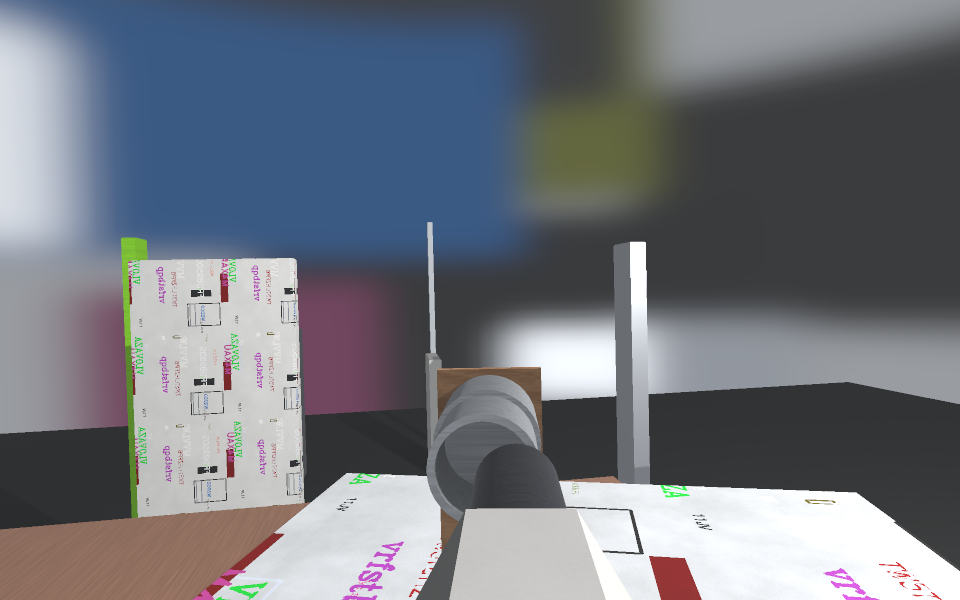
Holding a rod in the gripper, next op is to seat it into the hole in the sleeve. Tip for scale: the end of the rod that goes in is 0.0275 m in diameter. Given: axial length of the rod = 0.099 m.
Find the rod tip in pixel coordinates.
(516, 485)

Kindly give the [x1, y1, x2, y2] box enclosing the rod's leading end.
[474, 444, 558, 527]

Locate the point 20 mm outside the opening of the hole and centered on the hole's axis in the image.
(480, 494)

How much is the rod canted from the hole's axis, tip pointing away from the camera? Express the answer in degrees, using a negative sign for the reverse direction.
0.2

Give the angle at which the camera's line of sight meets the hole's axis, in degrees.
19.2 deg

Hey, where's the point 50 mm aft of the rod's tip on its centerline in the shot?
(520, 565)

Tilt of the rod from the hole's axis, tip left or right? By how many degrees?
left, 0.1 deg

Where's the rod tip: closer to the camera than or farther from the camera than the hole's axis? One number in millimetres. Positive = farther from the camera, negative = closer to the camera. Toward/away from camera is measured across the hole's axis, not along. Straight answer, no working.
4

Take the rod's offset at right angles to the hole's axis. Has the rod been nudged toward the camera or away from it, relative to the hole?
Away from it

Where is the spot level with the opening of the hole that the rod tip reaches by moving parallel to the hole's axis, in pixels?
(516, 483)

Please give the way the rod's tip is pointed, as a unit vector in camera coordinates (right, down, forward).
[0.05, -0.02, 1.00]

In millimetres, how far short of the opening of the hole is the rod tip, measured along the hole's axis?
2 mm

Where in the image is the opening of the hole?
(483, 470)

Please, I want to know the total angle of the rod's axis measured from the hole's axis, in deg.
0.2 deg
